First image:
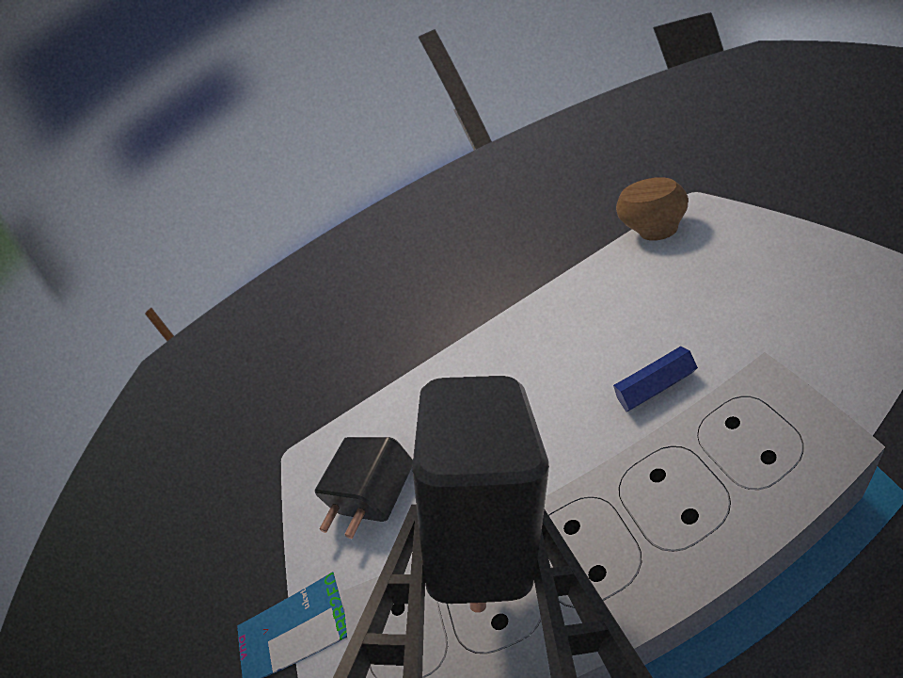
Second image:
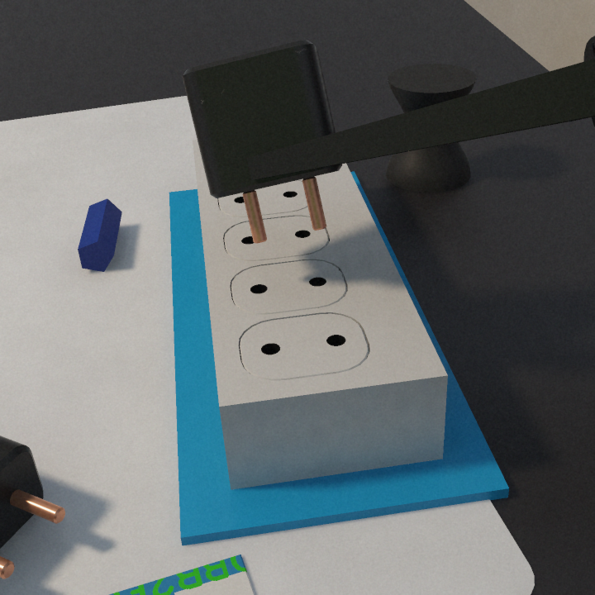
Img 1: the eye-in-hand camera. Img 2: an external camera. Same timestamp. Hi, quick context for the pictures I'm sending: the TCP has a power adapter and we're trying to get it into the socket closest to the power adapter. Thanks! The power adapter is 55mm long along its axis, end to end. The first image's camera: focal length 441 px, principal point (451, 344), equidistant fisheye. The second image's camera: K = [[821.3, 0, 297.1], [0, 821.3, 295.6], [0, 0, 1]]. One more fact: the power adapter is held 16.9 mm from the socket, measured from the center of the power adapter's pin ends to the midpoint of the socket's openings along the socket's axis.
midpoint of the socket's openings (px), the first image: (490, 596)
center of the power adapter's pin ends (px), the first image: (476, 579)
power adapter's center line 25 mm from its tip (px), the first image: (476, 518)
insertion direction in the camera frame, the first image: [0.44, 0.74, 0.51]
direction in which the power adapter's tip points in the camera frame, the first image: [0.03, 0.92, 0.38]
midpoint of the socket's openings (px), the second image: (288, 285)
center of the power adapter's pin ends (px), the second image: (290, 235)
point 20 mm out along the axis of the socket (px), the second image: (284, 230)
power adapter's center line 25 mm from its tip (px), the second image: (272, 156)
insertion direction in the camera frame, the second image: [0.05, 0.83, 0.55]
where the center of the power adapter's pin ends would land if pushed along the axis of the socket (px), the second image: (293, 281)
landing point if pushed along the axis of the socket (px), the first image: (497, 598)

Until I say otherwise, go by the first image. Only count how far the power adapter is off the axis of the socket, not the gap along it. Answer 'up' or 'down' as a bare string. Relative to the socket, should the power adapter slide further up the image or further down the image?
up

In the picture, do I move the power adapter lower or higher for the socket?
Move it higher in the picture.

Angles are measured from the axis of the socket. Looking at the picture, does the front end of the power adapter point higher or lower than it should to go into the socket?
lower

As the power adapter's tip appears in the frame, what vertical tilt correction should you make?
Tip tilted up

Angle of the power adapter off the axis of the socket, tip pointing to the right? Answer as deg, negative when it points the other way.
-23

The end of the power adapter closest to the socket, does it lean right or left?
It leans left.

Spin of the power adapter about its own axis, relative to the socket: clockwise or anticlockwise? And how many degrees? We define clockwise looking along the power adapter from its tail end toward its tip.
11° clockwise

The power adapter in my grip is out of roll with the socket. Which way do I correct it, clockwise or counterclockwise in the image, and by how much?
Counterclockwise, by 11°.

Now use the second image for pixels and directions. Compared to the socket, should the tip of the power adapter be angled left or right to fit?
Left.

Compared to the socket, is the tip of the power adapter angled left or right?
Right.
